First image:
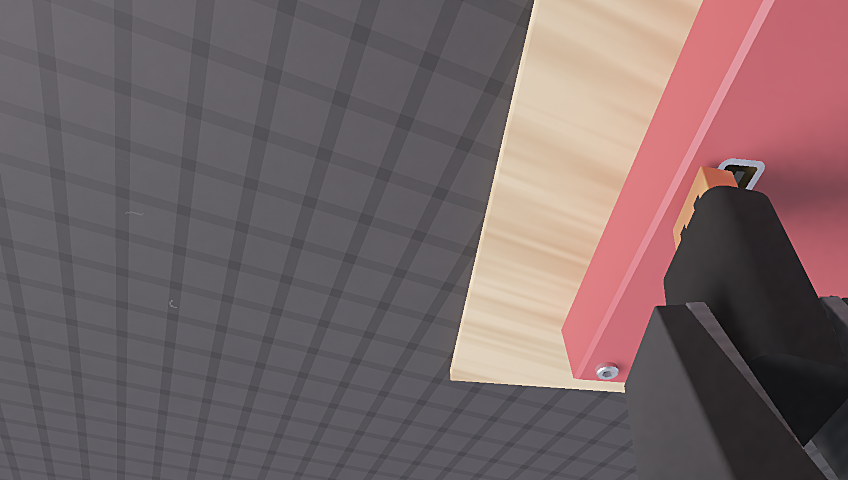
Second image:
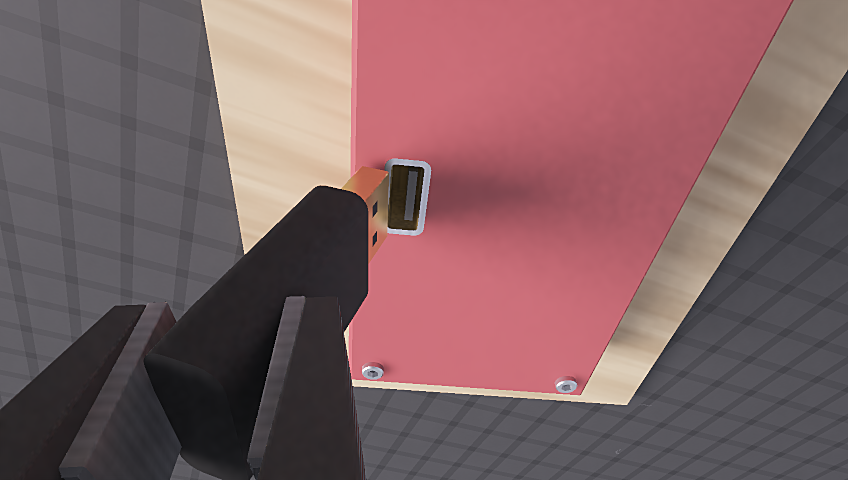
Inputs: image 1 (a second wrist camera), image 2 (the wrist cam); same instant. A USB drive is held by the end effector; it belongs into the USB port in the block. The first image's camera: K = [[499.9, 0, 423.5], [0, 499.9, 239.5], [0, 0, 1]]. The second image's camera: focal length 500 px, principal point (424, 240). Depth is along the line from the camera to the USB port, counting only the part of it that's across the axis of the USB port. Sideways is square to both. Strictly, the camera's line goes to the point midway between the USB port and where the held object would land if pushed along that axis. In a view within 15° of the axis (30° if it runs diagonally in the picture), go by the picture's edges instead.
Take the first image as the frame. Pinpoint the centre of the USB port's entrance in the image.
(722, 199)
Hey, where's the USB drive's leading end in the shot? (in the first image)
(700, 202)
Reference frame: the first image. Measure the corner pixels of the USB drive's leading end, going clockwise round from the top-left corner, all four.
(700, 164), (732, 170), (701, 236), (672, 230)
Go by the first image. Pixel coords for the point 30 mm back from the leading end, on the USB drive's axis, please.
(737, 334)
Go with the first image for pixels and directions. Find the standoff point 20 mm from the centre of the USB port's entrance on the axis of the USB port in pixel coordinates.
(791, 288)
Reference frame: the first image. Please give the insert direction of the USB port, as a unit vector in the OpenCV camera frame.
[0.01, -0.64, 0.77]
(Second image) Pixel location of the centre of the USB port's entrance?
(405, 199)
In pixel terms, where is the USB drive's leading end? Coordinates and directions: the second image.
(375, 202)
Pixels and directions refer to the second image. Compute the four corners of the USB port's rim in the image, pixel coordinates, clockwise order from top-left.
(391, 163), (424, 167), (417, 230), (387, 228)
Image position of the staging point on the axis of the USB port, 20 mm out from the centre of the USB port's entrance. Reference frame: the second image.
(398, 288)
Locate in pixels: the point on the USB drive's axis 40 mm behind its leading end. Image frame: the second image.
(213, 408)
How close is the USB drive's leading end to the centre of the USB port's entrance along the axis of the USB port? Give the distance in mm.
1.9 mm
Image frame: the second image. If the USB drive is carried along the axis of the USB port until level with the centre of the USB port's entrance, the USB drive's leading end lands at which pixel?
(376, 195)
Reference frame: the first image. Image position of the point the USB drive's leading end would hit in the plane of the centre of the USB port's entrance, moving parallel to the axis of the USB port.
(695, 195)
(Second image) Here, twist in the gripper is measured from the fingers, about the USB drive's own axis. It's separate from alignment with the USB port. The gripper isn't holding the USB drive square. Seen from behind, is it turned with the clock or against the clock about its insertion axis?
It's turned with the clock.
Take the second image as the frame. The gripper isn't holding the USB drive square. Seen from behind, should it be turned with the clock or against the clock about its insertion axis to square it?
It should be turned against the clock.
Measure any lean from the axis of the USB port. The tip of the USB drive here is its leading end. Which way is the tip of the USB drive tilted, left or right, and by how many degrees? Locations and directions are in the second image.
Right, 17.5 degrees
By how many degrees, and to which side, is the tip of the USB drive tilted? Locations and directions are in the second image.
17.5° to the right
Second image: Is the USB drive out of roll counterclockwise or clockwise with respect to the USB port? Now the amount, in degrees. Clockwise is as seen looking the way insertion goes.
counterclockwise, 2.8°
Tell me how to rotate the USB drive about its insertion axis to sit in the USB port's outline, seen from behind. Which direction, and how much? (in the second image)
Clockwise, 2.8 degrees
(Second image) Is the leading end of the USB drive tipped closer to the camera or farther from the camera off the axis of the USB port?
farther
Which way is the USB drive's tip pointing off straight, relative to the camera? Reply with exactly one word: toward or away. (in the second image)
away
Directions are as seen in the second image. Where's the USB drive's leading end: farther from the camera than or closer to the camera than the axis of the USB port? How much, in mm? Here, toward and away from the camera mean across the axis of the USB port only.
closer, 0.1 mm
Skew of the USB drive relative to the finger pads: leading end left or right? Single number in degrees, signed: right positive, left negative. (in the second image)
20.1
